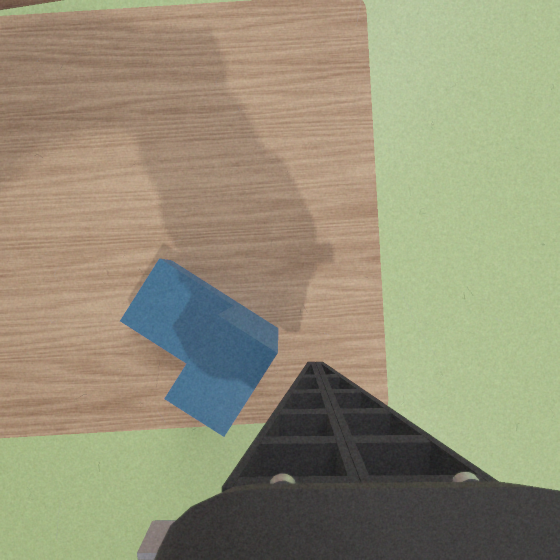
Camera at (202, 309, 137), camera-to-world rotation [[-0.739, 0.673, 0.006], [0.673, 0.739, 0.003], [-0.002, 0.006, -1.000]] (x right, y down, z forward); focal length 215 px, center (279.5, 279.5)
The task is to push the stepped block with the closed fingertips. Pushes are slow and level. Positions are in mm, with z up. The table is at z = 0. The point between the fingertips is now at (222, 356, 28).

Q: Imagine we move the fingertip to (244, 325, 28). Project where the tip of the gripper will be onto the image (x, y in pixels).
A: (240, 358)

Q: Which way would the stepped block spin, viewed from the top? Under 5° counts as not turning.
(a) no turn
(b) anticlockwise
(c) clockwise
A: a

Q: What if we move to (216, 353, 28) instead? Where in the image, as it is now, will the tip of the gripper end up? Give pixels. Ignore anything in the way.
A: (319, 362)

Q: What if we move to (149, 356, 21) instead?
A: (413, 276)

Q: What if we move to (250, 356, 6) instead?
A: (275, 388)
